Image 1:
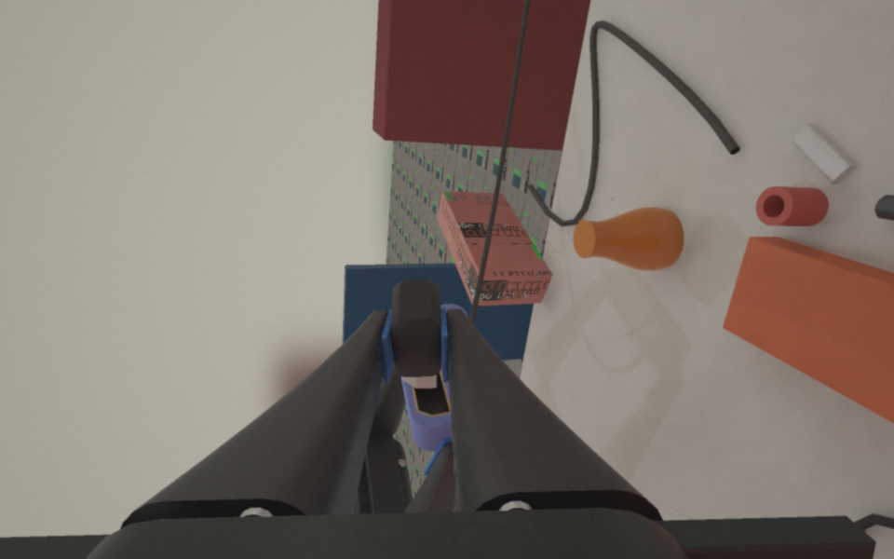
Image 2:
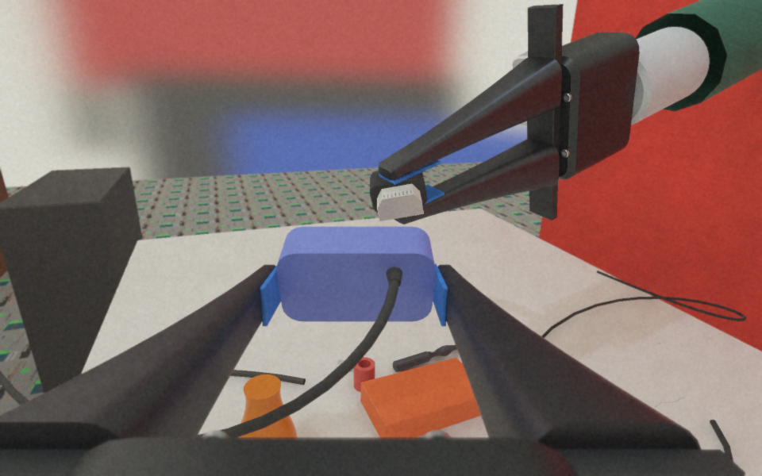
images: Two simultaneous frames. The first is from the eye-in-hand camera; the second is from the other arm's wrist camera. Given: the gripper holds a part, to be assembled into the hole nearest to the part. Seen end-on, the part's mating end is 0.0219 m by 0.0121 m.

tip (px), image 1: (419,363)
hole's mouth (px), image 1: (429,391)
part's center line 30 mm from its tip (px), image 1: (416,309)
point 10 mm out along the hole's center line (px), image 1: (428,377)
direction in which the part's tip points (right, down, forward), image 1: [0.01, 0.72, 0.69]
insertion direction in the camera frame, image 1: [0.01, 0.72, 0.69]
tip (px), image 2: (399,207)
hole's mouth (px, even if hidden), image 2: (392,245)
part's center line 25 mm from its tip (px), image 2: (397,184)
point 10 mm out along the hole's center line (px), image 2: (391,233)
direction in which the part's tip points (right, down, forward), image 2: [0.00, 0.53, -0.85]
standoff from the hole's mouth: 27 mm
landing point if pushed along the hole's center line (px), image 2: (402,237)
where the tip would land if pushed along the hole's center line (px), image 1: (422,402)
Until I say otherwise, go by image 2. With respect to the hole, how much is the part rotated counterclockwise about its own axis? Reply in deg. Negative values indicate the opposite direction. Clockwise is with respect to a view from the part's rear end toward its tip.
-11
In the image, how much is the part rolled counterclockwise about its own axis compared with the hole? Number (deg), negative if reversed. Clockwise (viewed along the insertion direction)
-11
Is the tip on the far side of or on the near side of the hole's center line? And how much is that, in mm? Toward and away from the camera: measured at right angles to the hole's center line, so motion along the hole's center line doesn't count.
near side, 3 mm
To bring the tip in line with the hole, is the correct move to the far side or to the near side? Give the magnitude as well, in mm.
far side, 3 mm
